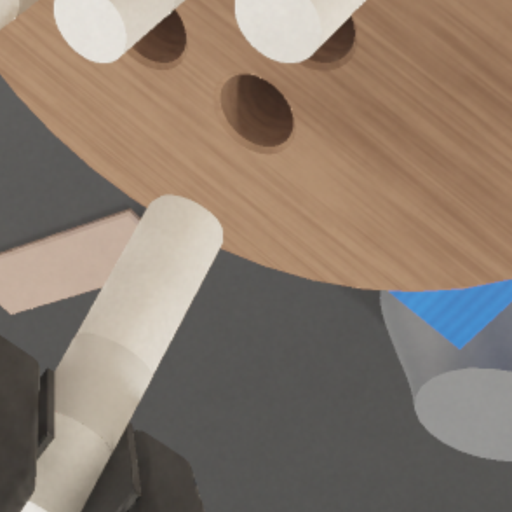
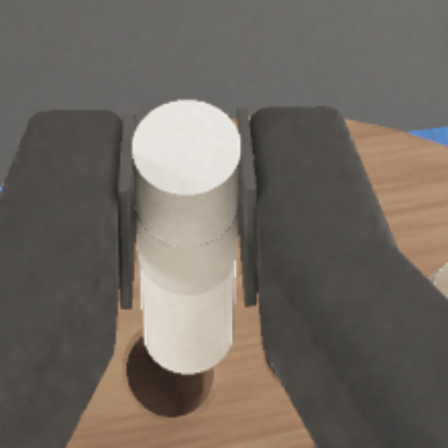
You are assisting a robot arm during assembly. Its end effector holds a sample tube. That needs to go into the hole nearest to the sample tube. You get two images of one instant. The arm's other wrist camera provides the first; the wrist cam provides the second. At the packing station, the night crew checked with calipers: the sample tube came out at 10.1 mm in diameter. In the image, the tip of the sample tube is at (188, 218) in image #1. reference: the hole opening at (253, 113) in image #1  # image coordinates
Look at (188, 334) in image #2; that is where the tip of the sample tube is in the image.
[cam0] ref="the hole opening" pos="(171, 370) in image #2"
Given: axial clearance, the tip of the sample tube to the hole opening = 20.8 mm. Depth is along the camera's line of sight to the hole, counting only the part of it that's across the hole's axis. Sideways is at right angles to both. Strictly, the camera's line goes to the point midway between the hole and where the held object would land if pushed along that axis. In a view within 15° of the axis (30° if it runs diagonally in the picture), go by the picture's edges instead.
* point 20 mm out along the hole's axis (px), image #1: (171, 197)
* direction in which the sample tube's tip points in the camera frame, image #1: [0.45, -0.79, 0.42]
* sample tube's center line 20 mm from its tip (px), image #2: (187, 252)
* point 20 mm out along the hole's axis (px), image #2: (214, 330)
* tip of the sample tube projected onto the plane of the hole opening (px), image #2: (146, 375)
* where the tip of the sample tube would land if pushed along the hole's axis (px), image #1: (273, 129)
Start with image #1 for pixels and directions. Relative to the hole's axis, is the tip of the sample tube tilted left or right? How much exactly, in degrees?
left, 14°
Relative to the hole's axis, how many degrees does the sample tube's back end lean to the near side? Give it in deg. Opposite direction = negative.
-12
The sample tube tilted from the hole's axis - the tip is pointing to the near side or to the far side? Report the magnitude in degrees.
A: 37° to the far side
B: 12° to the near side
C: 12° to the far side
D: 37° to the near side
B
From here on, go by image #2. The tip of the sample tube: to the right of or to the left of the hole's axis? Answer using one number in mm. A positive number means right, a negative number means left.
-3.2
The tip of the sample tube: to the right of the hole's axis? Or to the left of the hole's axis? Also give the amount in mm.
left, 3.2 mm
